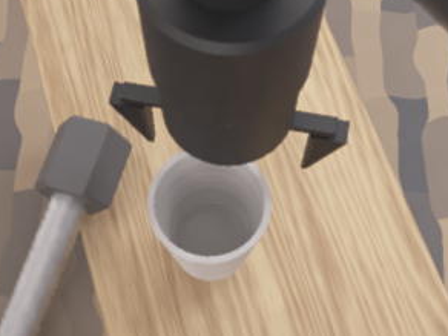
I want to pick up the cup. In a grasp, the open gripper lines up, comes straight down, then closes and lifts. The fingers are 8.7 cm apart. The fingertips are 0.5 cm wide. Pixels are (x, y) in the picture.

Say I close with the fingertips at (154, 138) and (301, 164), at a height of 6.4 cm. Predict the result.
The fingers miss it, and close on air.
